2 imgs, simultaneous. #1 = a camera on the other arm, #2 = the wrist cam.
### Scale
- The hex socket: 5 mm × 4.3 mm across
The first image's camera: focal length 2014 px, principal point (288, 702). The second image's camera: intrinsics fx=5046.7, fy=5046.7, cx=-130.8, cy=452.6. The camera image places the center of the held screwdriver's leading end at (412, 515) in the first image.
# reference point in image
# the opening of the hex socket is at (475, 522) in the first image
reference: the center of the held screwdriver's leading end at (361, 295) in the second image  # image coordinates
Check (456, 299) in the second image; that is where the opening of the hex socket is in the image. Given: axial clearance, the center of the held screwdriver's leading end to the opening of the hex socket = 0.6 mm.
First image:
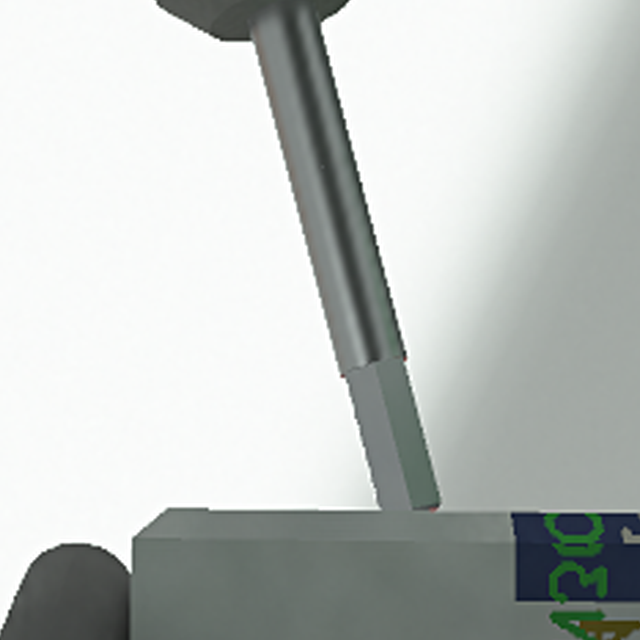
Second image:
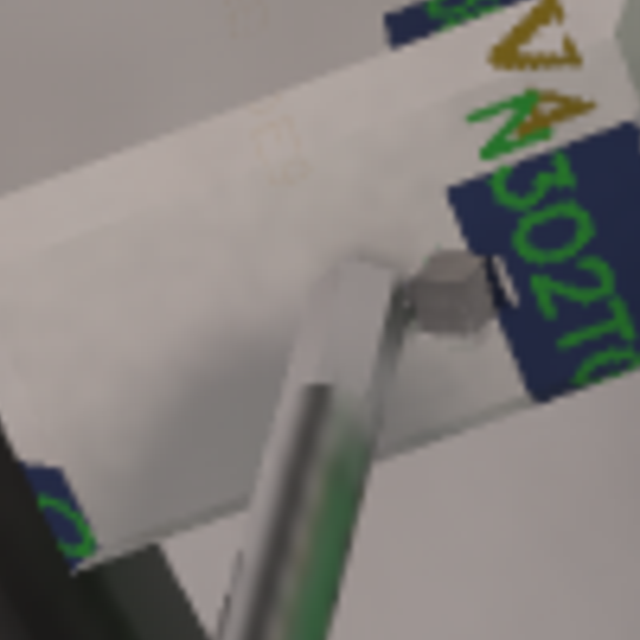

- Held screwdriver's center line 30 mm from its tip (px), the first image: (296, 72)
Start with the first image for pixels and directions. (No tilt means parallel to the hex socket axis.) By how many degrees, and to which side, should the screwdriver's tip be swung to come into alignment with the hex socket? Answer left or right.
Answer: 14.9 degrees, left
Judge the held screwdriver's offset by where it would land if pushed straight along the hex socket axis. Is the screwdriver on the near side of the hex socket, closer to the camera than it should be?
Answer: No
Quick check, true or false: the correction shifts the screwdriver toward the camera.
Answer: True
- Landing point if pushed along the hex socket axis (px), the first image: (412, 525)
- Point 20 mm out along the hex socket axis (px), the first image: (477, 213)
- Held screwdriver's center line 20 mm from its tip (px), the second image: (290, 565)
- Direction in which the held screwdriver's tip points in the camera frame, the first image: [0.25, 0.97, 0.00]
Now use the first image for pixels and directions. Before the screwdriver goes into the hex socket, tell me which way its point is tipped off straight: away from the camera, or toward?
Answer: Away
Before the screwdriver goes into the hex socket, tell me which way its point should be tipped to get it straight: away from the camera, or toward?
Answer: Toward
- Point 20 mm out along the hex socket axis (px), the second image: (510, 534)
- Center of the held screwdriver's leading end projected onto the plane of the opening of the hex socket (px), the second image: (360, 288)
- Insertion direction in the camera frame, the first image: [-0.01, 1.00, -0.02]
